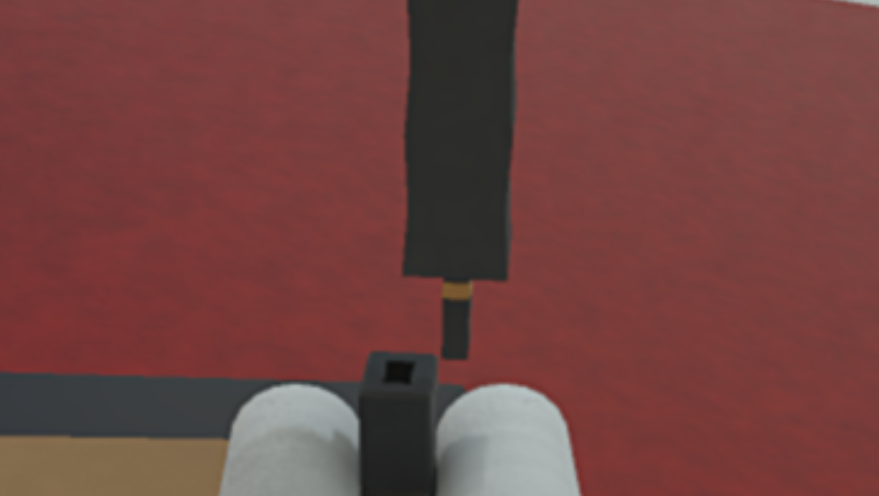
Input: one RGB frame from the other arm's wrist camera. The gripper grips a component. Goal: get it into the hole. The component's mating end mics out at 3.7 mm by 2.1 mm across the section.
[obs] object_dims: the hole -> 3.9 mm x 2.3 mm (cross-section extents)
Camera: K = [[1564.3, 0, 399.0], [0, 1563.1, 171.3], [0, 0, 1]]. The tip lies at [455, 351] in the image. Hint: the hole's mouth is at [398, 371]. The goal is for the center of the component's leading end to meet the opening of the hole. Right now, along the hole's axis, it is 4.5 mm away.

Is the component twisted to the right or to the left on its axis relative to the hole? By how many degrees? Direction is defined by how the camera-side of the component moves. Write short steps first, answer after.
Across its tip, its midline runs from [442, 350] to [469, 352]
Matched to the hole, that would run from [442, 350] to [469, 352]
So it's rolled about 0°
Answer: 0°

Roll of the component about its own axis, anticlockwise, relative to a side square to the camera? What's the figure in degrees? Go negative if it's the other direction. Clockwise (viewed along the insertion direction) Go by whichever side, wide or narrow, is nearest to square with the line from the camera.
-3

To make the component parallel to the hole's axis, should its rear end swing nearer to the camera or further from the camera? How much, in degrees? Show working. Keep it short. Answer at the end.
If it were straight, the component would be seen about 62° from end-on
It's seen about 66° from end-on
Its rear end leans 66 - 62 = 4° further from the camera, so its tip points nearer to the camera
Answer: 4° nearer

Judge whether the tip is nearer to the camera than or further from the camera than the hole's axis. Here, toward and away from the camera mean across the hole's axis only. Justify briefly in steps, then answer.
Tip at [455, 351], hole at [398, 371]
Gap along the axis ≈ 4.5 mm
Pushed straight in, it lands at [455, 401]
Its miss has a component of 29.6 px nearer to the camera
Scale that way ≈ 6.15 px/mm
Offset = 29.6 / 6.15 = 4.8 mm
Answer: Nearer
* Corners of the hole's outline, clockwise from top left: [387, 359], [415, 360], [410, 383], [382, 382]
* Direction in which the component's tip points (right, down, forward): [-0.02, 0.96, 0.30]
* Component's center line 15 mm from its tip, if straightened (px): [458, 174]
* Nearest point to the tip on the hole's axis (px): [398, 322]
